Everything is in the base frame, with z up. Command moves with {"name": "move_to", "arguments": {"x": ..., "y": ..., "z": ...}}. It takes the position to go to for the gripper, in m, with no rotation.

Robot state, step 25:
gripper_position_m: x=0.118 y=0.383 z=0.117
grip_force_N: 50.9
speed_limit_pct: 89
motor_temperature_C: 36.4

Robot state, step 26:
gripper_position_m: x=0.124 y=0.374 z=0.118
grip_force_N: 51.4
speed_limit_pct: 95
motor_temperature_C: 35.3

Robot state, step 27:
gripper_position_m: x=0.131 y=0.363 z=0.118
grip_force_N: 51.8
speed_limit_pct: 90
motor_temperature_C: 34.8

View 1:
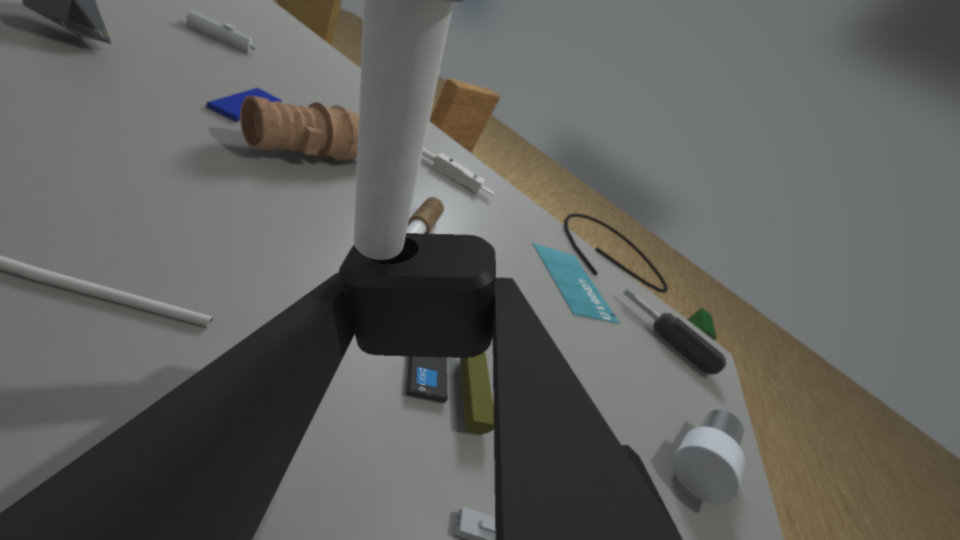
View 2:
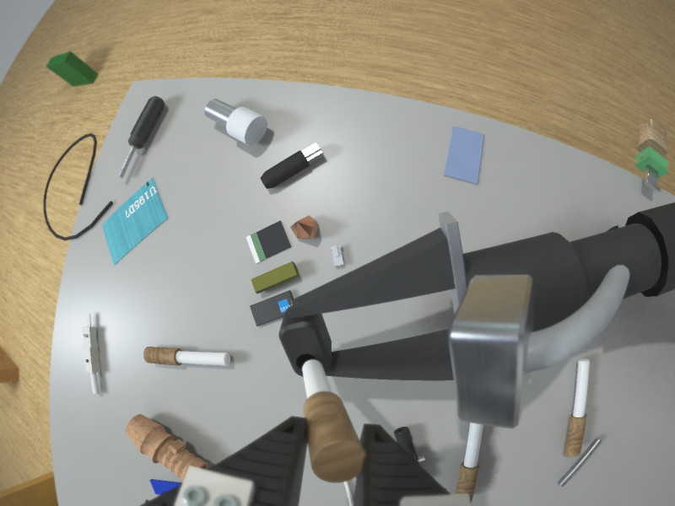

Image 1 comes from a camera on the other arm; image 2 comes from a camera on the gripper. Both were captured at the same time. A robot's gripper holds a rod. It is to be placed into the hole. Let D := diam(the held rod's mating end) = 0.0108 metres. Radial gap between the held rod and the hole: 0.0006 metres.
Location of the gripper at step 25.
x=0.118 y=0.383 z=0.117
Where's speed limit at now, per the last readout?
90%
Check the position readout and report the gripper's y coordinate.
0.363 m
